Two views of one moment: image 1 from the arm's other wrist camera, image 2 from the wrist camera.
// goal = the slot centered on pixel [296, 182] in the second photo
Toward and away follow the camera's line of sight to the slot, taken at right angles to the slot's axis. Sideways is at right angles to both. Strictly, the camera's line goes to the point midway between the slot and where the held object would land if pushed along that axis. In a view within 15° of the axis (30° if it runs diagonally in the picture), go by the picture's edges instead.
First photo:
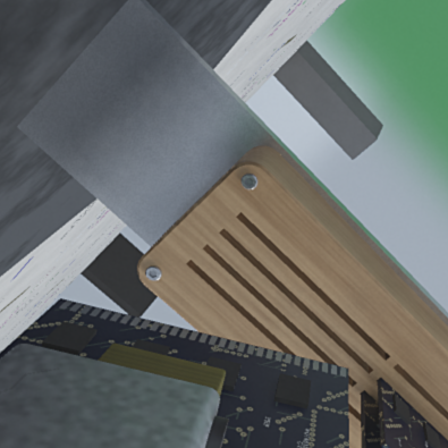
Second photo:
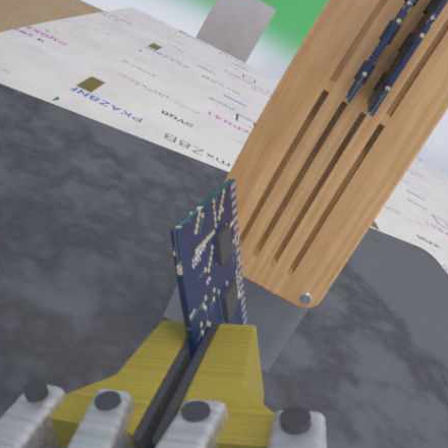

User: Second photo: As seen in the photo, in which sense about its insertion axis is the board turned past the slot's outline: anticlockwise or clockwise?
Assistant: anticlockwise
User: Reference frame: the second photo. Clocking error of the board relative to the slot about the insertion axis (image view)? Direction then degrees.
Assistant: CCW 31 deg
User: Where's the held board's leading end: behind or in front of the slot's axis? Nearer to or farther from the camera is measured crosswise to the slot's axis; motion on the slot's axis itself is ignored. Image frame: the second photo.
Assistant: behind
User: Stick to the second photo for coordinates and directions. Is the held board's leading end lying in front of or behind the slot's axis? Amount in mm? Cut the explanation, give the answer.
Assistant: 20 mm behind
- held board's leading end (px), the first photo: (208, 337)
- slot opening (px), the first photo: (299, 304)
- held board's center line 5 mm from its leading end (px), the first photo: (202, 348)
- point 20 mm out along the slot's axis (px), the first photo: (292, 338)
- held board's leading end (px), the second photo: (241, 294)
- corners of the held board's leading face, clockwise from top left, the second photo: (229, 183), (235, 183), (255, 385), (250, 385)
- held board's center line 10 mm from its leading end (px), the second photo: (231, 313)
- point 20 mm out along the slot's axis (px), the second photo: (287, 200)
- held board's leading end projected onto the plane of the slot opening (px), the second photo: (272, 234)
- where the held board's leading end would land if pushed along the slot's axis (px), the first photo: (245, 260)
